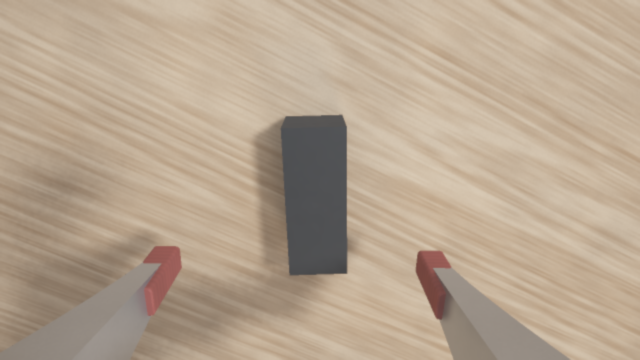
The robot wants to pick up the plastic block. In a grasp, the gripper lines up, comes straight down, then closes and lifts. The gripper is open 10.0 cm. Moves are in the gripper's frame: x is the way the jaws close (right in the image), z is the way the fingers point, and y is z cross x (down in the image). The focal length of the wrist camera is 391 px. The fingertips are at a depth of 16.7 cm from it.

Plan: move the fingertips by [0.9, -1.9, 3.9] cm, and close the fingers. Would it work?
Yes

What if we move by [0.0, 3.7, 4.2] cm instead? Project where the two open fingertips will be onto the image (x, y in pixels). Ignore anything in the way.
[211, 276] and [390, 279]

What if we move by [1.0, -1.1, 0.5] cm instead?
[207, 228] and [439, 232]

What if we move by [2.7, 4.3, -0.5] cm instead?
[247, 348] and [468, 350]

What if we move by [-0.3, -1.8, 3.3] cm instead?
[194, 191] and [397, 195]
